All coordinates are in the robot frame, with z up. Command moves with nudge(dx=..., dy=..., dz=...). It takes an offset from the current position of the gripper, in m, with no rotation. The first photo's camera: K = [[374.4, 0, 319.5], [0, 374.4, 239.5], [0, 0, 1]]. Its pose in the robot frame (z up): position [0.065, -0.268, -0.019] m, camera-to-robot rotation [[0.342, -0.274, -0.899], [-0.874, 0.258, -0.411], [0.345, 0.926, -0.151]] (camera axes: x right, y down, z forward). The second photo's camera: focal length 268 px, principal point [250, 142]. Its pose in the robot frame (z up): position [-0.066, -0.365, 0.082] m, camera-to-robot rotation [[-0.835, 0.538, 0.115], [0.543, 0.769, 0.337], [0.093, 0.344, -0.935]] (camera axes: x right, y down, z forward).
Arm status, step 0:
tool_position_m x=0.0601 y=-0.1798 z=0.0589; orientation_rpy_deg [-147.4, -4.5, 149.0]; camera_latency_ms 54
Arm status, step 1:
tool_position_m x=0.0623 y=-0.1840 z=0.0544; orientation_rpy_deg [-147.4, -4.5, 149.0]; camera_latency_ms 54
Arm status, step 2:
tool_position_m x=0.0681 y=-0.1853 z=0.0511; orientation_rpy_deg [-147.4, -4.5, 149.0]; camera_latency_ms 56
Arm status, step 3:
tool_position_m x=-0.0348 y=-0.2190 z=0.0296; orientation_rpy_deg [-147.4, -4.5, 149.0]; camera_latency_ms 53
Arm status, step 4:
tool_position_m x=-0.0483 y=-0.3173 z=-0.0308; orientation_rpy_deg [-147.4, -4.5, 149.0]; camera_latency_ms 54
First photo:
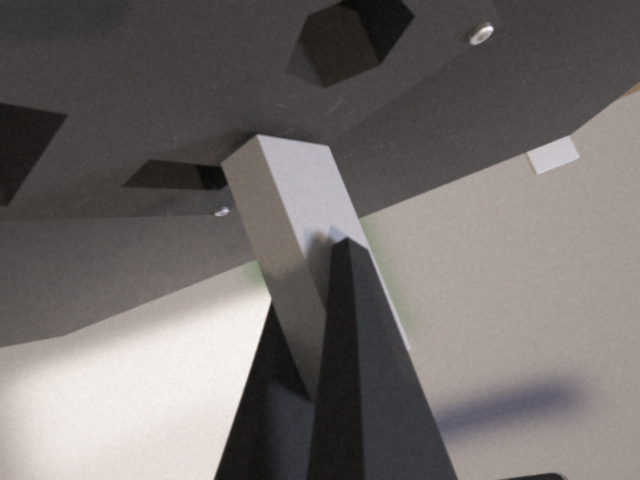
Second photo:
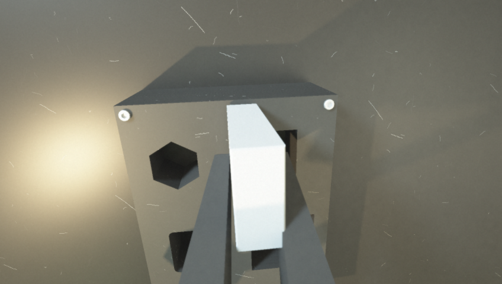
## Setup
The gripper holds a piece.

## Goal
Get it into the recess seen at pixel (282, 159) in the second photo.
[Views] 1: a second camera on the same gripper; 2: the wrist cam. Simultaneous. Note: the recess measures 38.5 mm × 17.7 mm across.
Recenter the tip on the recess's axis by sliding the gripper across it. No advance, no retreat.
nudge(dx=-0.0120, dy=0.0284, dz=0.0000)
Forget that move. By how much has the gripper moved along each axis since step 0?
x=-0.1084 y=-0.1375 z=-0.0897
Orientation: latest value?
[-147.4, -4.5, 149.0]
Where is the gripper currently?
x=-0.0483 y=-0.3173 z=-0.0308
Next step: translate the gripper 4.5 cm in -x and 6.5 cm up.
nudge(dx=-0.0450, dy=0.0000, dz=0.0650)
